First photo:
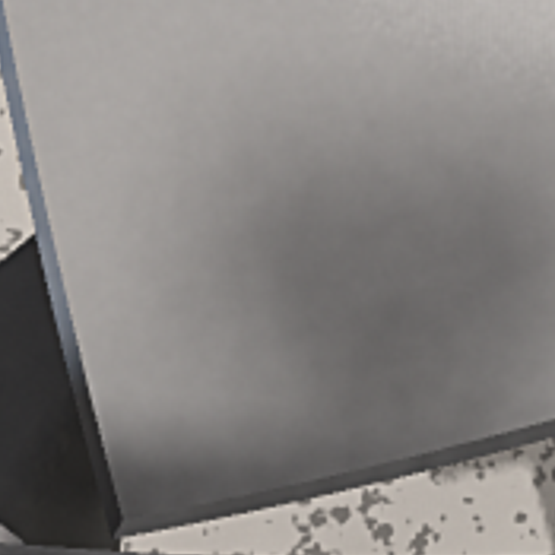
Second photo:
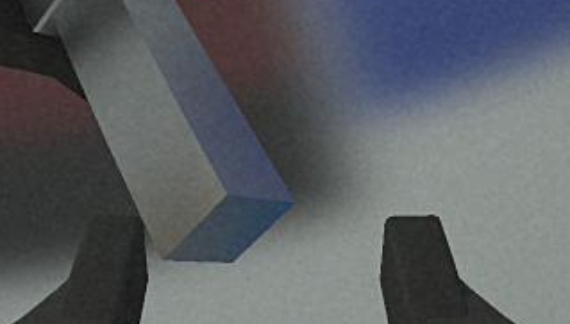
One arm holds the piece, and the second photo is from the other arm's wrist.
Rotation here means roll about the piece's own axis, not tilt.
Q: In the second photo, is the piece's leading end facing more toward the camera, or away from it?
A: toward

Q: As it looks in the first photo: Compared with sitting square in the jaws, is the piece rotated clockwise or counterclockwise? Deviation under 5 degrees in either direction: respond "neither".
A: counterclockwise
